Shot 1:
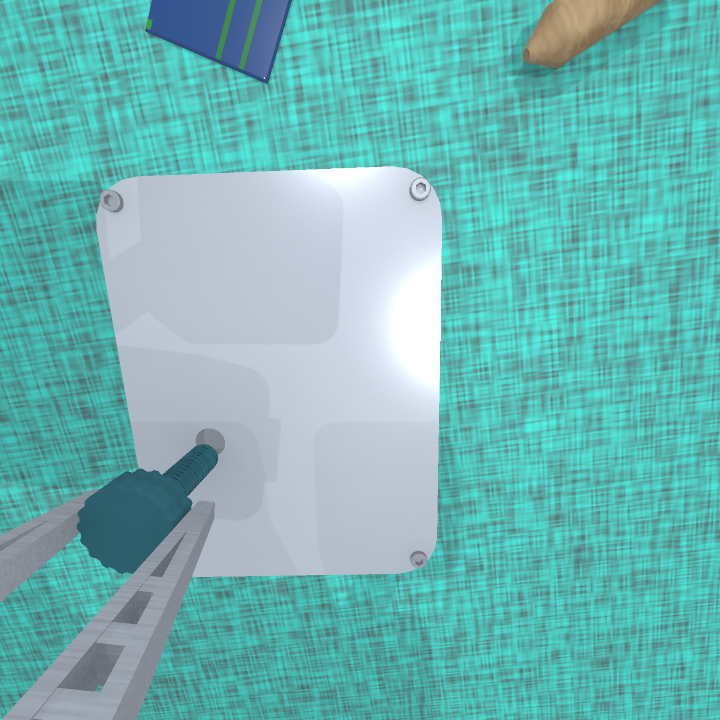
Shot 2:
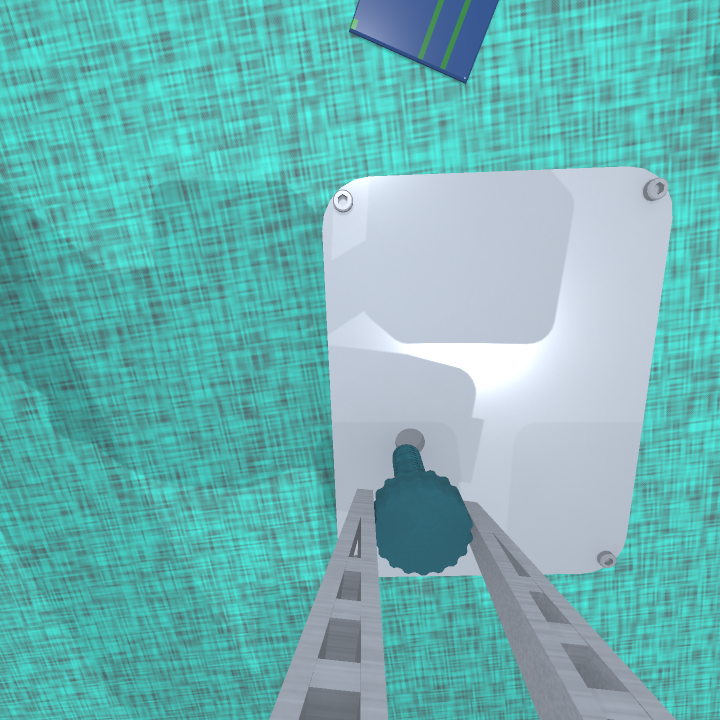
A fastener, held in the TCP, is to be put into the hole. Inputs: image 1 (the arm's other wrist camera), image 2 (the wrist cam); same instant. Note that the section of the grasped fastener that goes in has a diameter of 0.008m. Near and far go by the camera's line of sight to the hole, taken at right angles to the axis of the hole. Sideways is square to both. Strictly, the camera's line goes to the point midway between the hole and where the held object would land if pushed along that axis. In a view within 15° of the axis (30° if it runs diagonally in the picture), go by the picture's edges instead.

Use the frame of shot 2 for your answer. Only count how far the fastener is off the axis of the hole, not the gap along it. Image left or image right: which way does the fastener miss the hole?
Image left
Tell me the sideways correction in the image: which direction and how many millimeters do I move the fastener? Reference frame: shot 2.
Right, 2 mm
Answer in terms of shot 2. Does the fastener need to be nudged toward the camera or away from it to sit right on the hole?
Toward it
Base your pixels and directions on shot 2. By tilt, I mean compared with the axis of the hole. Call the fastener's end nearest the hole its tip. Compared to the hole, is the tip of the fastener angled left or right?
Right.
